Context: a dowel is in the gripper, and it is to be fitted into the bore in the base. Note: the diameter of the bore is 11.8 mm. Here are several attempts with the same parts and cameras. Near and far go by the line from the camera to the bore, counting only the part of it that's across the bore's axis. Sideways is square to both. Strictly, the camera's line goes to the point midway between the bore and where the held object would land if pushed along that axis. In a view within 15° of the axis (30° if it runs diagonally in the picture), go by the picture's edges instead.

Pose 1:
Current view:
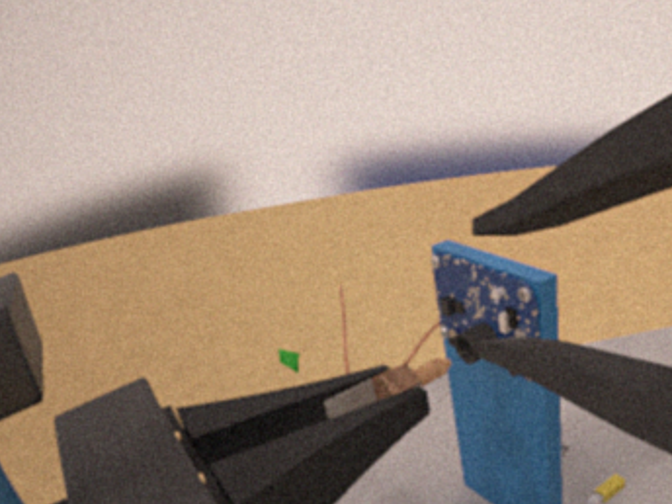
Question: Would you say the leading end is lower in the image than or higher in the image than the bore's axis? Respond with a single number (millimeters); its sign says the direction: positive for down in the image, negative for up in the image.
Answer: 2
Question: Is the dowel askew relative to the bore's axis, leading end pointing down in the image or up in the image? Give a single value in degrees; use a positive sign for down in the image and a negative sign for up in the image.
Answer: -1

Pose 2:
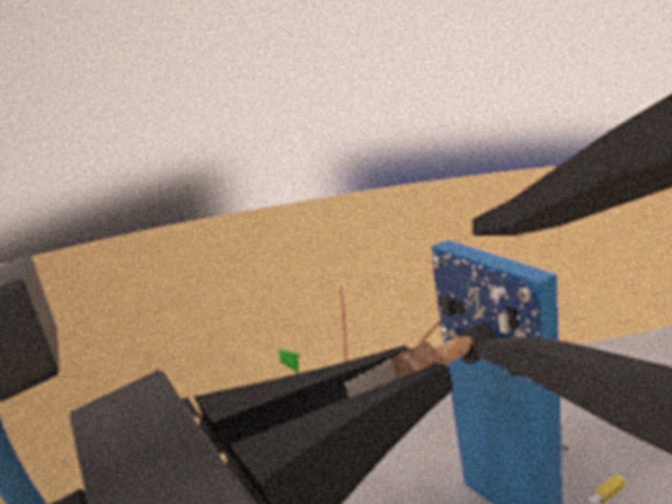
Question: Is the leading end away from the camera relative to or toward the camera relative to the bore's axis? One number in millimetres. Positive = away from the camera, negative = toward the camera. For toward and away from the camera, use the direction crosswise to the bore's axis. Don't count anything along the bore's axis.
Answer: -10
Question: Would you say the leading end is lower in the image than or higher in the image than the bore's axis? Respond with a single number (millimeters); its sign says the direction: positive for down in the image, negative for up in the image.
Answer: -3
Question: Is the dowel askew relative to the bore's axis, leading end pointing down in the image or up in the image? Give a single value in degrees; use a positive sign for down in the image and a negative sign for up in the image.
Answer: -1

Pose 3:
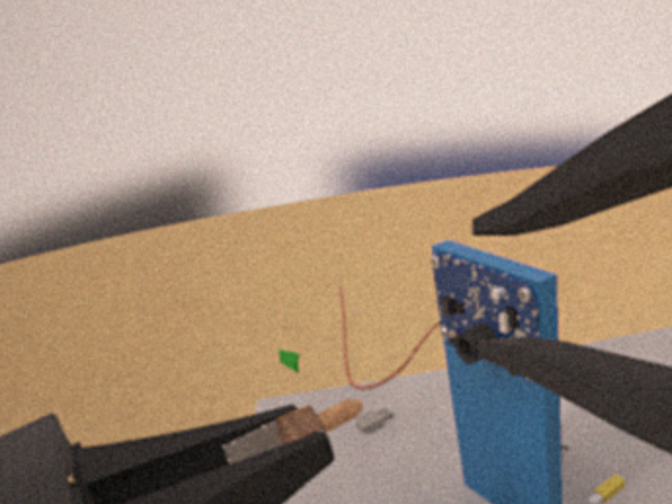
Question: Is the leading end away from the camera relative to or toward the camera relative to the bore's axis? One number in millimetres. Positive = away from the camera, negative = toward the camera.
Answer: 0
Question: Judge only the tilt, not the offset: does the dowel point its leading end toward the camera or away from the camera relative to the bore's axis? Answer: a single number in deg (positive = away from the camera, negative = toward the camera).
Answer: 0
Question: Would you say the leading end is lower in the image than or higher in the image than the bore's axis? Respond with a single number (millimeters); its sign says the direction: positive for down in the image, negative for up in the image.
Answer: 0
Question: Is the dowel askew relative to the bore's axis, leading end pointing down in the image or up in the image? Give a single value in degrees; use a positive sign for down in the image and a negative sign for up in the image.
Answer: 0

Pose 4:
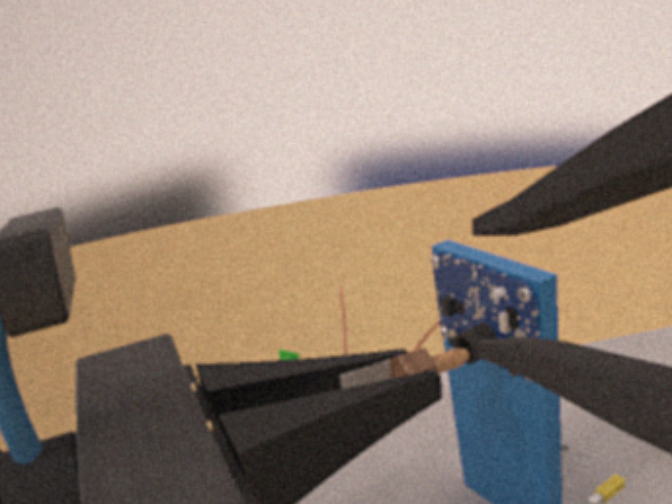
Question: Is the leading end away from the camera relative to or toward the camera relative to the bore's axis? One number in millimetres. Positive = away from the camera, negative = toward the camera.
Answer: 0
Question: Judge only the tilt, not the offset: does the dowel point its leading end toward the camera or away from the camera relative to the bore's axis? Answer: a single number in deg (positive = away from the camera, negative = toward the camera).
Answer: -1
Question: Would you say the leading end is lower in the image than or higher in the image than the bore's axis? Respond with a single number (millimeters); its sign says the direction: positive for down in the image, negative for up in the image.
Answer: 3
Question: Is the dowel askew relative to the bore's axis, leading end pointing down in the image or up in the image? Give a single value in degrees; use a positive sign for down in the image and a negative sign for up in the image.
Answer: 7

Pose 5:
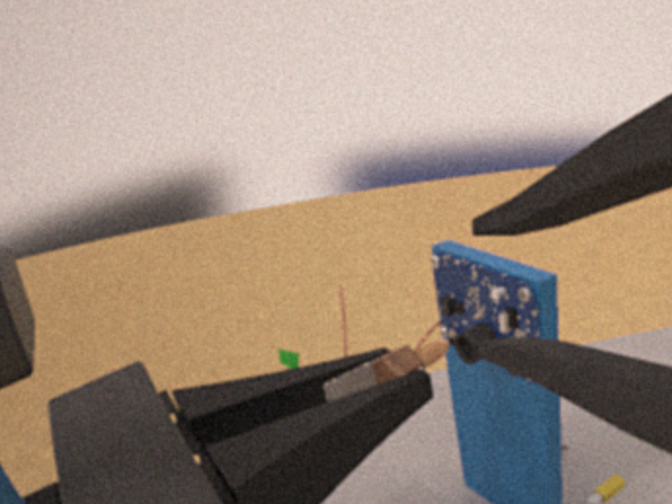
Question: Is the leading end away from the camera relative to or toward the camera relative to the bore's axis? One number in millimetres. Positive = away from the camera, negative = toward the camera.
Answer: -5
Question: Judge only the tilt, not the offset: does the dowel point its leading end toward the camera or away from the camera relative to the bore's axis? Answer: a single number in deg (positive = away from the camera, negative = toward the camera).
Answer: 6
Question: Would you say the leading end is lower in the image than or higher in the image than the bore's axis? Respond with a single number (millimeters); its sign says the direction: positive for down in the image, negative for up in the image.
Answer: -7
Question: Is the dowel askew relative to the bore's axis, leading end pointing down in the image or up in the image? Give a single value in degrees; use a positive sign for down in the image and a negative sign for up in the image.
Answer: -4

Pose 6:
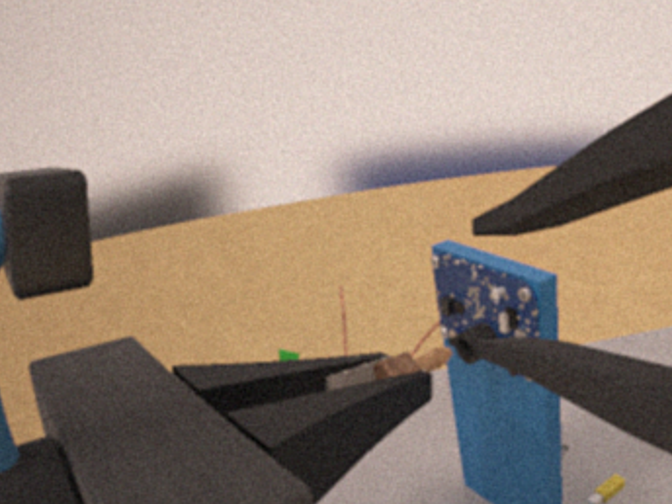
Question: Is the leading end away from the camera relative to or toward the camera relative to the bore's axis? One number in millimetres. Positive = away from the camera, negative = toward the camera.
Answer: 1
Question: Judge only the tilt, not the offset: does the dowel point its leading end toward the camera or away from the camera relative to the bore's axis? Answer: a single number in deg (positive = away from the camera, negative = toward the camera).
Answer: 0
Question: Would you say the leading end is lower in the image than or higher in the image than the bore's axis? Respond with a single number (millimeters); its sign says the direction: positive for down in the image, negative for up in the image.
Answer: -3
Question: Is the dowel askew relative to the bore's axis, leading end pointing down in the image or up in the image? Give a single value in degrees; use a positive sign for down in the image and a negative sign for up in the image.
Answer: 0

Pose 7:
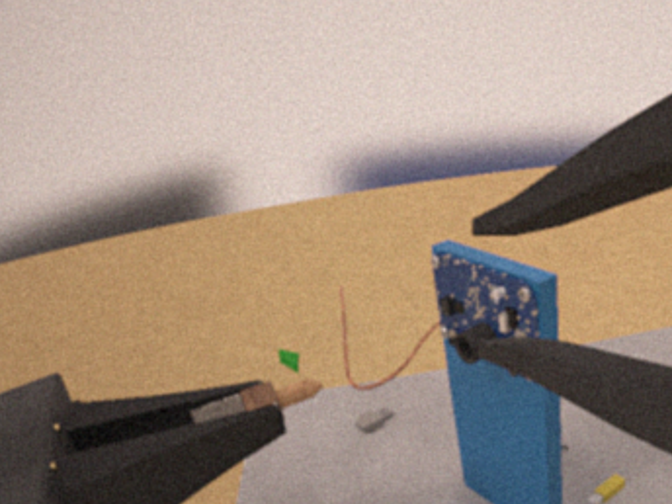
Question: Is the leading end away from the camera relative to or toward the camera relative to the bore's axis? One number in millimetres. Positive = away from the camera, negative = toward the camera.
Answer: 24
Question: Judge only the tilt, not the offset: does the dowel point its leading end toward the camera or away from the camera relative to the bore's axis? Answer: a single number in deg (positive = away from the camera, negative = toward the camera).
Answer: -6
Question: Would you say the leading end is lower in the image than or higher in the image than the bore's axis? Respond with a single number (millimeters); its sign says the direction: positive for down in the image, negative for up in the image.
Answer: -16
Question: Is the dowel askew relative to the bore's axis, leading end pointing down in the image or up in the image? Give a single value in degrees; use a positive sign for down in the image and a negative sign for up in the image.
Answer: 5
